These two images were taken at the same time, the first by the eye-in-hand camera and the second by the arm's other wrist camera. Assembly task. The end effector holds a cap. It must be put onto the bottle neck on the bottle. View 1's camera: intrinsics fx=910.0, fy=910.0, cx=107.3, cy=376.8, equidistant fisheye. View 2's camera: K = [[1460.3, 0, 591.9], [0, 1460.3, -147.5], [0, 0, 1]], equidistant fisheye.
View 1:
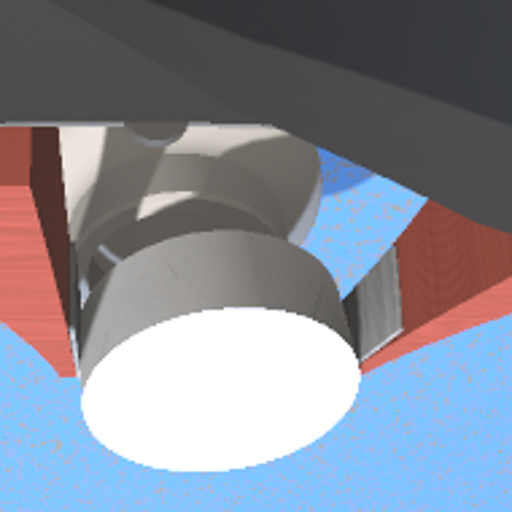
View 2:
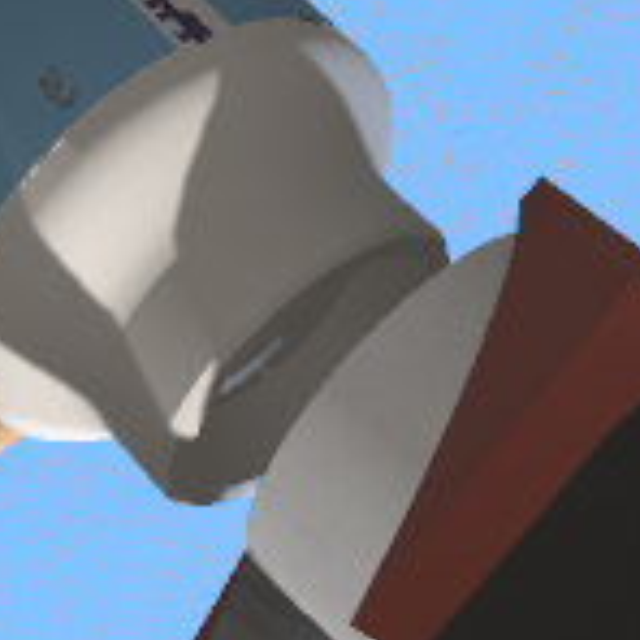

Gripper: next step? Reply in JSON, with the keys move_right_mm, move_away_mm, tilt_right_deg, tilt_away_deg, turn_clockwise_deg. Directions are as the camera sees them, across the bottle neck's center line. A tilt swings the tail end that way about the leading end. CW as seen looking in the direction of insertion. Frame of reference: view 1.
{"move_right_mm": -5.5, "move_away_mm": -1.5, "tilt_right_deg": -3, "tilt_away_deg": 0, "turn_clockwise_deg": 0}
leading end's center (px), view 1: (211, 323)
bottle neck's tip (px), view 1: (179, 277)
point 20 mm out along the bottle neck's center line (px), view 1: (185, 356)
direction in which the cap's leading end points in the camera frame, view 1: [-0.05, -0.80, 0.59]
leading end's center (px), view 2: (412, 405)
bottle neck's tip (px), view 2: (314, 376)
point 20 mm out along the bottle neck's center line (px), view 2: (433, 491)
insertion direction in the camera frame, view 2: [-0.73, -0.53, 0.43]
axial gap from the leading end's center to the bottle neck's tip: 11.4 mm
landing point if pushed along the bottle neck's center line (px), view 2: (345, 341)
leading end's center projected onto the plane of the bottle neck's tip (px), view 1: (207, 280)
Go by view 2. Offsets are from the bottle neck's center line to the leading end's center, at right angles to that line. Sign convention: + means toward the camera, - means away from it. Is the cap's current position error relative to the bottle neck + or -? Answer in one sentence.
The error is +.
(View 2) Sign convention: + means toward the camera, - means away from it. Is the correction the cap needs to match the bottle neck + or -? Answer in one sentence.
The correction is -.
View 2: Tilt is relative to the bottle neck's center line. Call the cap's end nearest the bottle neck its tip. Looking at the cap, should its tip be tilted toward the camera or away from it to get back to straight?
toward
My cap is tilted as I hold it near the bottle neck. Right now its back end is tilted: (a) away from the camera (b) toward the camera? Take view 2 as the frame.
b
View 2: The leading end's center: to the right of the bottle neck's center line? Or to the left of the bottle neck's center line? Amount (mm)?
right, 5.5 mm
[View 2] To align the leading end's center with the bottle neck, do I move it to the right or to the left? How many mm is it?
left, 5.5 mm
